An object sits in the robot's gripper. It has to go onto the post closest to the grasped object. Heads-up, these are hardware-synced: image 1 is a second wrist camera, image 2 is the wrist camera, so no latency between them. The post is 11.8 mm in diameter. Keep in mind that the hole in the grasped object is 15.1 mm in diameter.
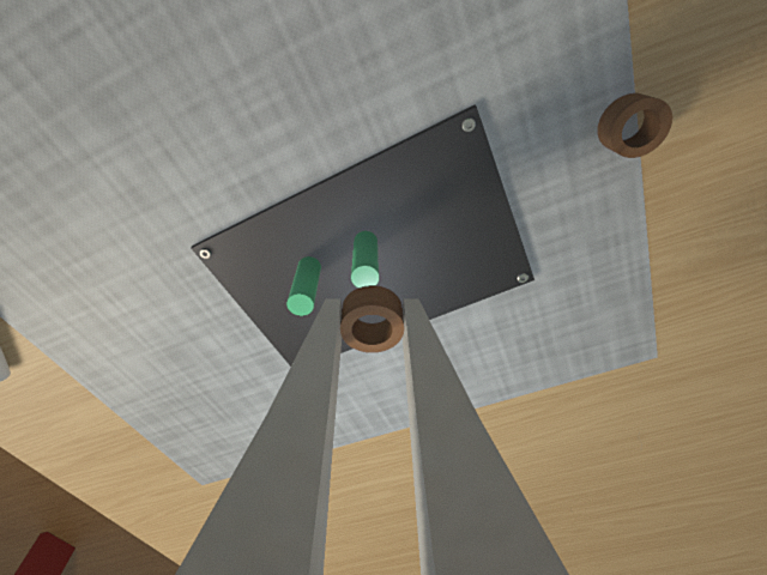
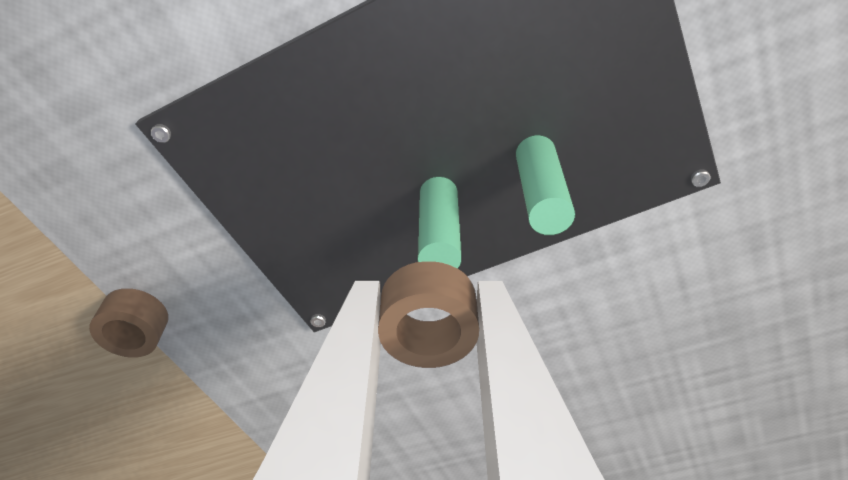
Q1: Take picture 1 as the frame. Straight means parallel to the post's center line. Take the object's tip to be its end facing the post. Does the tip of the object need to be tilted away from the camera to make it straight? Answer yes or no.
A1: yes
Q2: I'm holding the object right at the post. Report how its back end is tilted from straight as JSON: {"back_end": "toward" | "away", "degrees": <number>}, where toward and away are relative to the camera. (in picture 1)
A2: {"back_end": "away", "degrees": 3}
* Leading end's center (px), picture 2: (428, 298)
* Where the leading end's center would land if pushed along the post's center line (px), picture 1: (371, 282)
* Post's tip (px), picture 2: (439, 259)
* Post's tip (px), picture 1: (365, 277)
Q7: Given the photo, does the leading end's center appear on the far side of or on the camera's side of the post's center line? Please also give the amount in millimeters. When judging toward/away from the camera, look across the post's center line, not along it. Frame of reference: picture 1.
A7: 2 mm to the far side
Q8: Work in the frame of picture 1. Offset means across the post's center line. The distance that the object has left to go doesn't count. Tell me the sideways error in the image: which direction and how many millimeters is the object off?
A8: Right, 3 mm
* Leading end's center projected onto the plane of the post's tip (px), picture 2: (428, 252)
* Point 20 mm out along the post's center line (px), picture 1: (364, 306)
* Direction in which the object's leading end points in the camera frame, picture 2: [0.00, -0.58, 0.82]
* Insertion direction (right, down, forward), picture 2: [0.00, -0.61, 0.79]
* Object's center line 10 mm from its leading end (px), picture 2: (428, 326)
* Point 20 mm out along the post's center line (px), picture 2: (440, 310)
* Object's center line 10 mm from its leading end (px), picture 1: (372, 326)
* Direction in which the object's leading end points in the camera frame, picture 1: [0.00, -0.58, 0.82]
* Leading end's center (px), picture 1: (372, 308)
